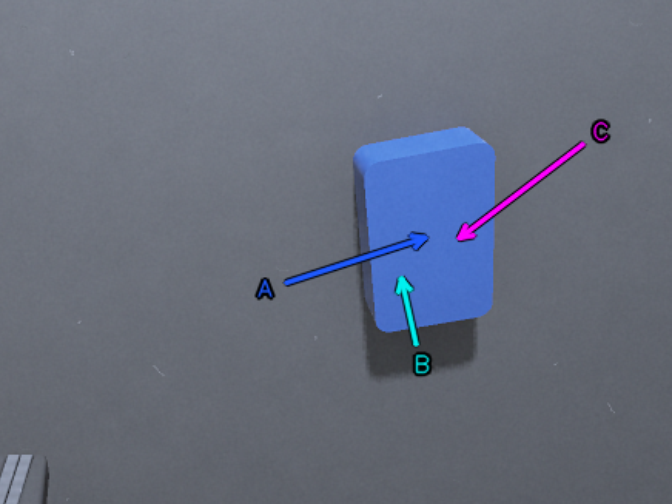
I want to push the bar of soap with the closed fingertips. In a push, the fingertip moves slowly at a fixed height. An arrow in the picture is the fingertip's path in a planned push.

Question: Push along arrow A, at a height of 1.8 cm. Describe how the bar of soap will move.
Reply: It slides along with almost no turn.
